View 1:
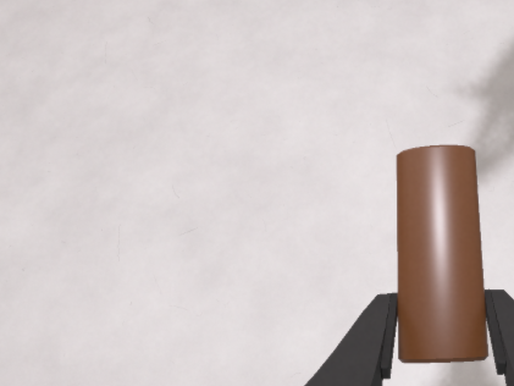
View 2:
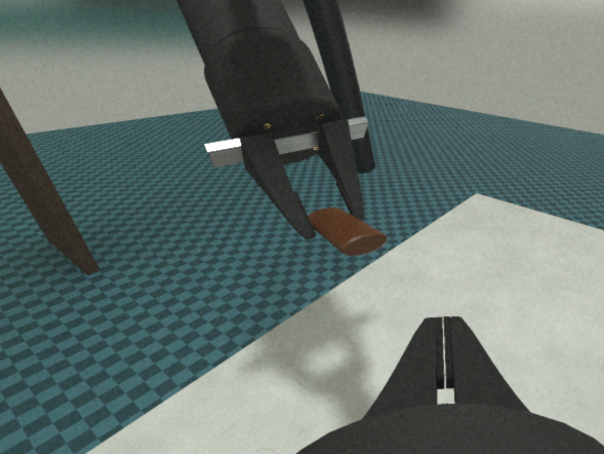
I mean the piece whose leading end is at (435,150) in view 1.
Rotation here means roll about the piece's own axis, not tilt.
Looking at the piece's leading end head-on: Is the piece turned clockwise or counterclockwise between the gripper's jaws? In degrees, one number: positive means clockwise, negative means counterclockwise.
5
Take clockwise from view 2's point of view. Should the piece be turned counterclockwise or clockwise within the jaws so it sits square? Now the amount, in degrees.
5° counterclockwise
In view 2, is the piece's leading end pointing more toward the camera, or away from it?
Toward
